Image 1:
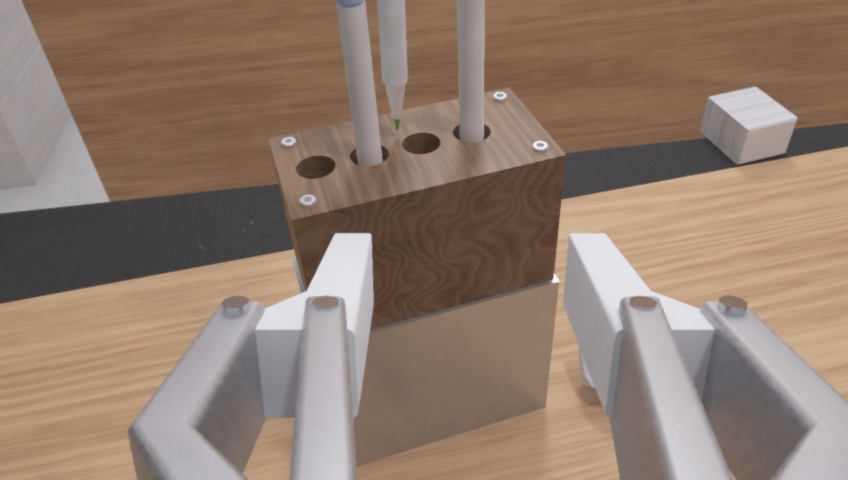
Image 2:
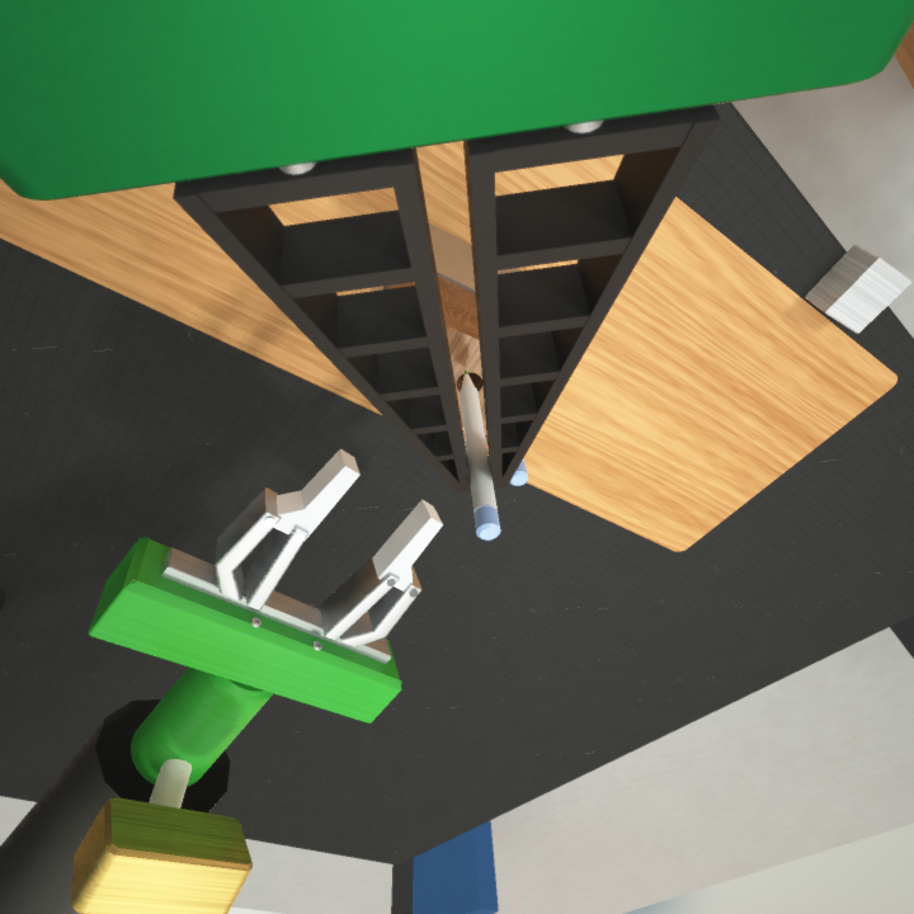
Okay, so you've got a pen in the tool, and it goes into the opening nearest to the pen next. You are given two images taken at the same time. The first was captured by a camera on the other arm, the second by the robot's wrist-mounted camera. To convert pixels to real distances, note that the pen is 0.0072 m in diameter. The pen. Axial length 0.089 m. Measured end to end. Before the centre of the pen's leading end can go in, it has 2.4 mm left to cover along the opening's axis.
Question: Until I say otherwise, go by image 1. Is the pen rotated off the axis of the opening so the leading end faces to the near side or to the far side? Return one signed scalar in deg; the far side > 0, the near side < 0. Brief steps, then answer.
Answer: If it were straight, the pen would be seen about 57° from end-on
It's seen about 56° from end-on
Its rear end leans 57 - 56 = 1° to the near side, so its leading end points to the far side
So: +1
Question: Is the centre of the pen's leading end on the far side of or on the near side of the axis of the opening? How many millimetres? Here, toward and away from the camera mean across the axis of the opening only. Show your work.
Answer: Image 1: leading end at (397, 129), opening at (421, 143)
Image 2: leading end at (465, 370), opening at (469, 383)
Let g be the gap along the axis, d the offset away from image 1's camera, and s the offset to the right in image 1
s ≈ -6.7 mm
In image 1 it looks 4.5 mm out along the axis: 0.83 g + 0.56 d + 0.01 s = 4.5
In image 2 it looks -5.6 mm out along the axis: 0.53 g - 0.56 d + 0.64 s = -5.6
Solving: g = 2.4 mm, d = 4.6 mm
So: 4.6 mm to the far side
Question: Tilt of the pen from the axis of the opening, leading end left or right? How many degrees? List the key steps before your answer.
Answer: Leading end at (397, 129)
30 mm back along its center line: (392, 35)
If it were straight, that would be at (389, 34)
The difference has a component of 3.5 px right
At about 3.71 px/mm, that's 3.5 / 3.71 = 0.9 mm
Its rear end leans asin(0.9 / 30) = 2° that way, so its leading end points left
So: 2° left
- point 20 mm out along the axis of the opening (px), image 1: (417, 82)
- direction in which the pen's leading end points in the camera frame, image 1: [0.02, 0.74, 0.68]
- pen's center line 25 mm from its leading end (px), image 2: (470, 405)
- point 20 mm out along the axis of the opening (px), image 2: (473, 410)
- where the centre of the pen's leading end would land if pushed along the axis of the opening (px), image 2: (465, 367)
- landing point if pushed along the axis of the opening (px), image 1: (398, 136)
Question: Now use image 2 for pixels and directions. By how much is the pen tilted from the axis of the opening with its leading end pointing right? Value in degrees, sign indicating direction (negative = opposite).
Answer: -1
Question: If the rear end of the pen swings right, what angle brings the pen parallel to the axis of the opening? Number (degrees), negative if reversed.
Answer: -1
